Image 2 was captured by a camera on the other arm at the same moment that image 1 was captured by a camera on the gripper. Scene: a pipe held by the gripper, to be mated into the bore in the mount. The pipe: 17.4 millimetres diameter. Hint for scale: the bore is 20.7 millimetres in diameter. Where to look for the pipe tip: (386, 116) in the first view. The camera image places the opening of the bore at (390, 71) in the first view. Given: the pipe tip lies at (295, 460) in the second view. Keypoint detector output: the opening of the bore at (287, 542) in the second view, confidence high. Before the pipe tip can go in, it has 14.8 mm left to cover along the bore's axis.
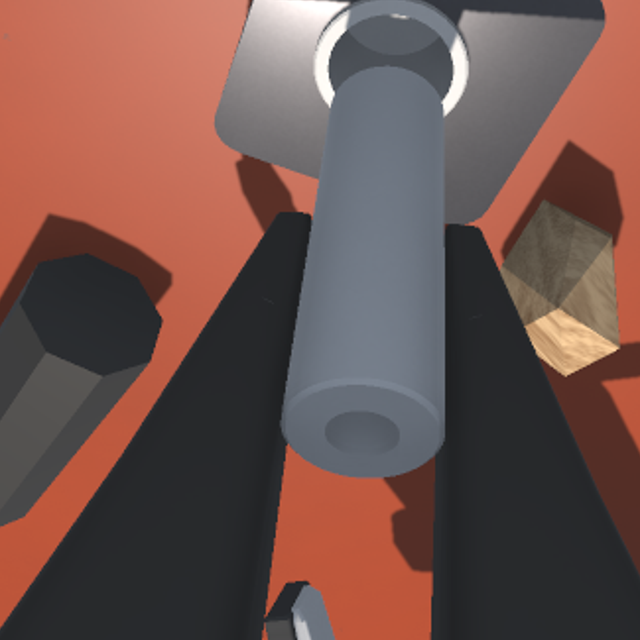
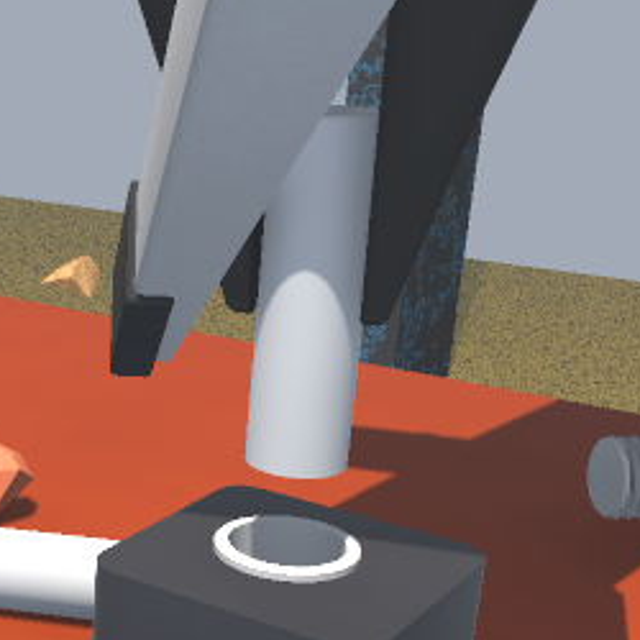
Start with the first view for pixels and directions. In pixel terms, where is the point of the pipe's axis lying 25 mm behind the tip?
(378, 222)

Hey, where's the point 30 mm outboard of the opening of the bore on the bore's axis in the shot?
(381, 184)

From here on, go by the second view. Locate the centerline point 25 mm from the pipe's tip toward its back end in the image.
(309, 320)

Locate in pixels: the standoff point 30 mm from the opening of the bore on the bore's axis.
(302, 379)

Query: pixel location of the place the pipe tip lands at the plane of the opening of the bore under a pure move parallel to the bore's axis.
(288, 539)

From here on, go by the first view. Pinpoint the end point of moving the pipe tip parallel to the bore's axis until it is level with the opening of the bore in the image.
(390, 64)

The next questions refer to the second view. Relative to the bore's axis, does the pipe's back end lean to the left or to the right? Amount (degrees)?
0°

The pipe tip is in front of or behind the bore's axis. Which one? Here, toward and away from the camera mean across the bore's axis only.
behind

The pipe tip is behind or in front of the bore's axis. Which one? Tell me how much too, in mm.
1.3 mm behind
